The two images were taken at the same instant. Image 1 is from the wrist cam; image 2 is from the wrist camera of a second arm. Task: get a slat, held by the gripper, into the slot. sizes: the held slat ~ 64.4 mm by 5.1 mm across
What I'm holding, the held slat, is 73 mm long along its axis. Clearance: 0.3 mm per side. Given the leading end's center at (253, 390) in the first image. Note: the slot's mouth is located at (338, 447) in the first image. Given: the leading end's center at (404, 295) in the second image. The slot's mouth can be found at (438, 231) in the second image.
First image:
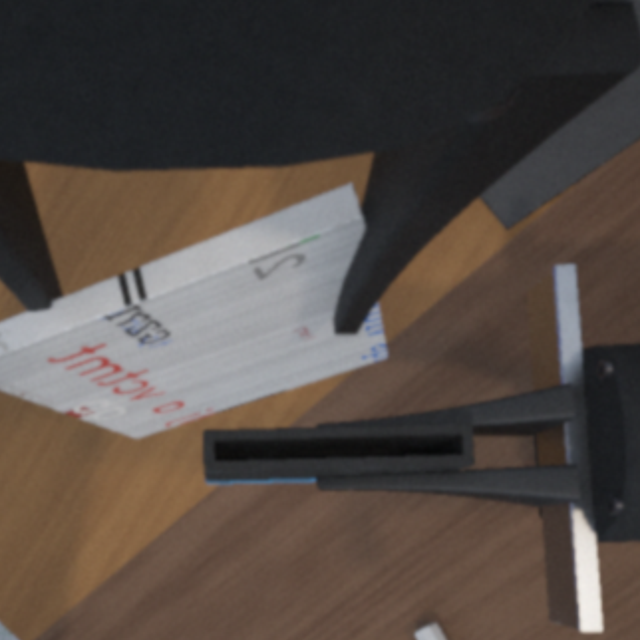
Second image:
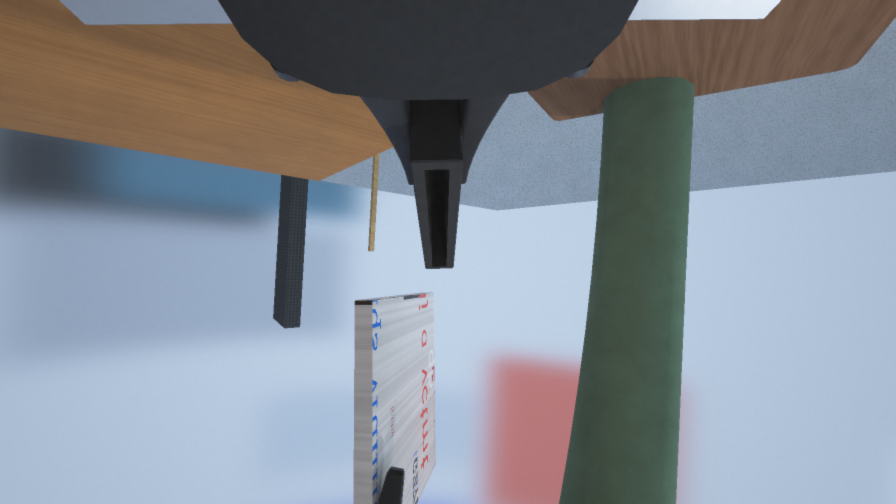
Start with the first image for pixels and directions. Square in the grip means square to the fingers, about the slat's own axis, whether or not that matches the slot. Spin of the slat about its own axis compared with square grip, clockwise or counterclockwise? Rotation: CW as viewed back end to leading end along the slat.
Counterclockwise
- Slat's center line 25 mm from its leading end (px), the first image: (225, 366)
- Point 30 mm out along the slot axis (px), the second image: (441, 330)
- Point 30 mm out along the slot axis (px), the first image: (362, 429)
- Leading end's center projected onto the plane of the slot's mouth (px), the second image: (404, 258)
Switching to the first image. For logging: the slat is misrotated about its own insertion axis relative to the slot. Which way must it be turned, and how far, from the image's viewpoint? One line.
clockwise 13 degrees
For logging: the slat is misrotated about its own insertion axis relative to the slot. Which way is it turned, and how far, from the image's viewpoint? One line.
counterclockwise 13 degrees
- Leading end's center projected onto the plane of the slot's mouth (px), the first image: (250, 401)
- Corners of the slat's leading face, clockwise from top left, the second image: (354, 300), (422, 292), (433, 292), (372, 299)
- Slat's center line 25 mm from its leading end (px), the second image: (404, 367)
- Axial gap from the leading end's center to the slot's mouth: 14 mm
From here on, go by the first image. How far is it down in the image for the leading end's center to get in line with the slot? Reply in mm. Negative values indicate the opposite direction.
12
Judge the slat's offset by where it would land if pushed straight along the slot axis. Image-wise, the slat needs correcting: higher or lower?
Lower
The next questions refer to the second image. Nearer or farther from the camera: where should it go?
nearer
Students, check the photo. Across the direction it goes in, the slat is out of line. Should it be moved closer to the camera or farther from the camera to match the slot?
Closer
